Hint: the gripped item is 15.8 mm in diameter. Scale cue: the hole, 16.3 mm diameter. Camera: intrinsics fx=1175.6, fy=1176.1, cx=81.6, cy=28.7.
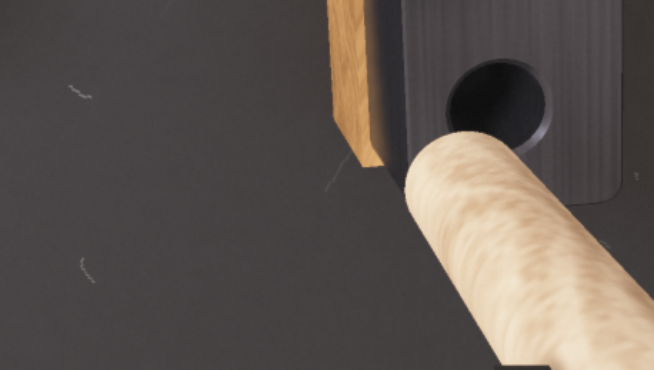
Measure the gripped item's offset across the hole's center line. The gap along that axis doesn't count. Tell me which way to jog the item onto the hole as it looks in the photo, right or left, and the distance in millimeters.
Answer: Right, 19.4 millimeters
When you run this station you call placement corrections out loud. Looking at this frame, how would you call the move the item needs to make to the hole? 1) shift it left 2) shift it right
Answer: 2
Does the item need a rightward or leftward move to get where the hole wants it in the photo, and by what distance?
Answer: Rightward, 19.4 mm
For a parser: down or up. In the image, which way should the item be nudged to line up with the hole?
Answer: down
